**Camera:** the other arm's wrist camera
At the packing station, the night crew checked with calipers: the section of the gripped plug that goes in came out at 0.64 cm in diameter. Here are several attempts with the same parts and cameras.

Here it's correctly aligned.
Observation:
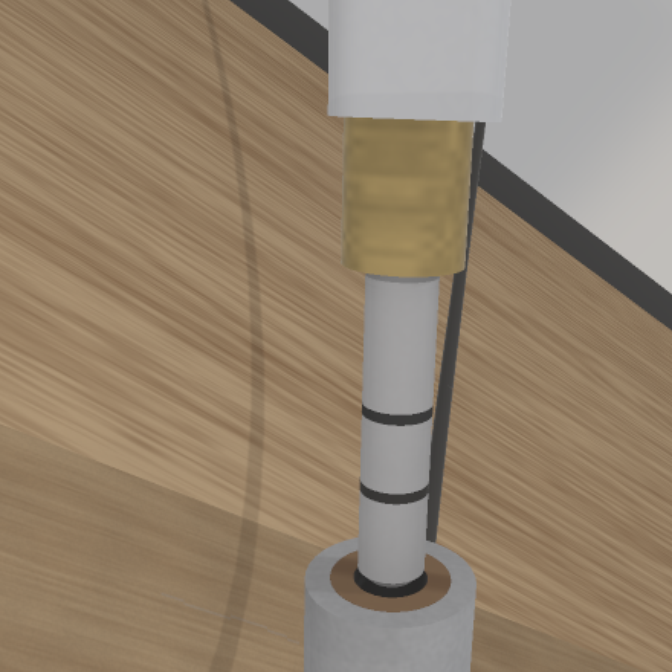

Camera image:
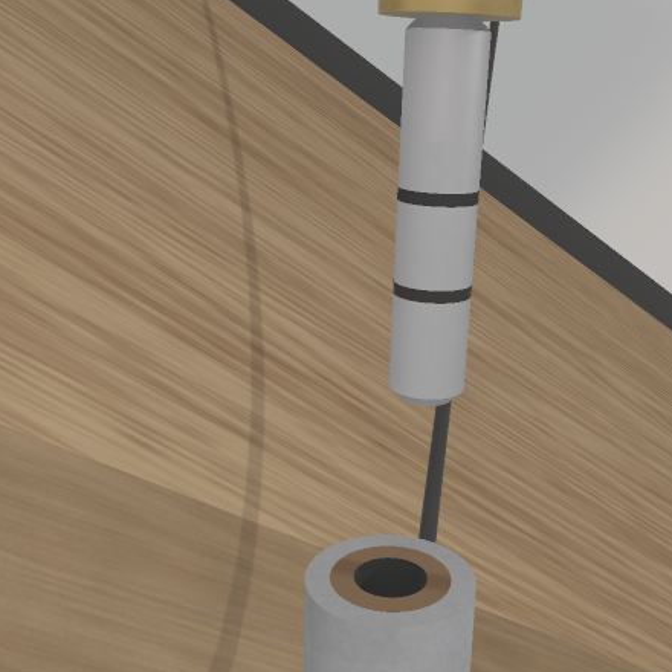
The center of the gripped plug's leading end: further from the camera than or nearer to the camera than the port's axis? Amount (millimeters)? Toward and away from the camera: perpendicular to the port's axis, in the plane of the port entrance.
3.5 mm nearer
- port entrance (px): (390, 577)
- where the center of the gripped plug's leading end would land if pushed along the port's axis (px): (415, 599)

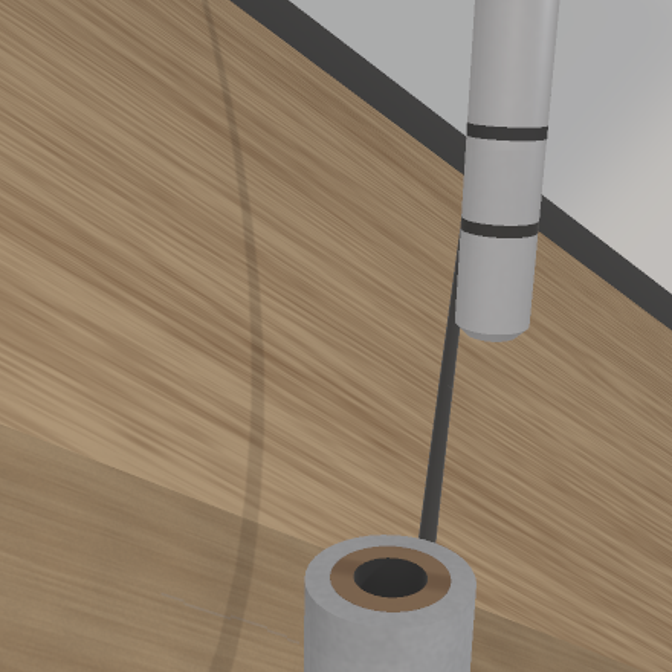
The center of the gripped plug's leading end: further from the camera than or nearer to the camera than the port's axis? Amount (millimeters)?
0.4 mm nearer
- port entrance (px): (390, 577)
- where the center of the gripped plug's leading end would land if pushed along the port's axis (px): (473, 585)

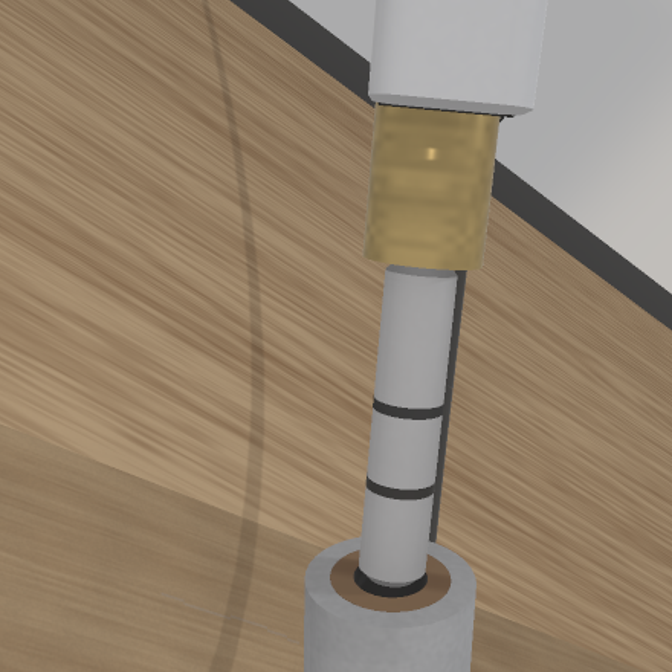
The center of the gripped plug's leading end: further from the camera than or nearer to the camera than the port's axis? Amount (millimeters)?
0.4 mm nearer
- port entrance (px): (390, 577)
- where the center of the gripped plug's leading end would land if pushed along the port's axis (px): (391, 579)
